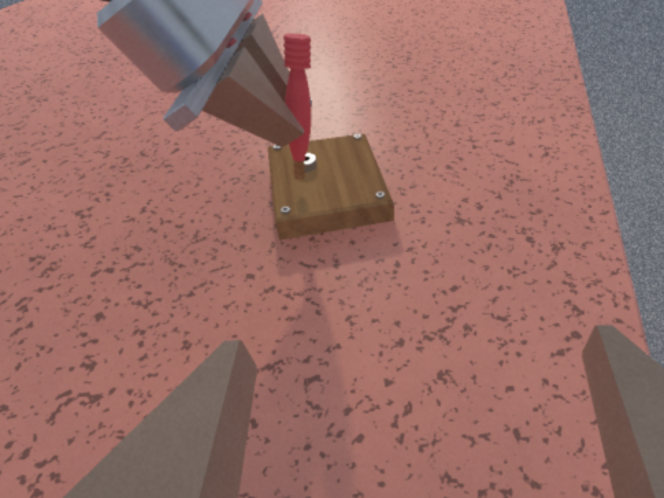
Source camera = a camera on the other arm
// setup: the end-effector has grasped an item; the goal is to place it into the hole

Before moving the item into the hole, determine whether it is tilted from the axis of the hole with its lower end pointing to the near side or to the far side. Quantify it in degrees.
Near side, 6 degrees
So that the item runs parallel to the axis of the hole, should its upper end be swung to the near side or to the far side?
Near side
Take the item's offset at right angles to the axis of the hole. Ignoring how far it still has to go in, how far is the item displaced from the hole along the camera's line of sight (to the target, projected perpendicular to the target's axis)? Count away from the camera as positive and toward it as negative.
-19.5 mm
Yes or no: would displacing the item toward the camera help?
No
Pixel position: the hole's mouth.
(305, 158)
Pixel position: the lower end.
(299, 177)
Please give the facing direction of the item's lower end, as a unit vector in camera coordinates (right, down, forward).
[-0.11, 0.84, 0.53]
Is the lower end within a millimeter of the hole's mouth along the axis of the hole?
Yes
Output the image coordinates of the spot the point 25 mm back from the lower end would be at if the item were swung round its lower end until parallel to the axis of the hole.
(290, 132)
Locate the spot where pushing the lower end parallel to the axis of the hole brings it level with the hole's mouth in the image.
(299, 179)
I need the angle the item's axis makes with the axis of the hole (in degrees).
10 degrees
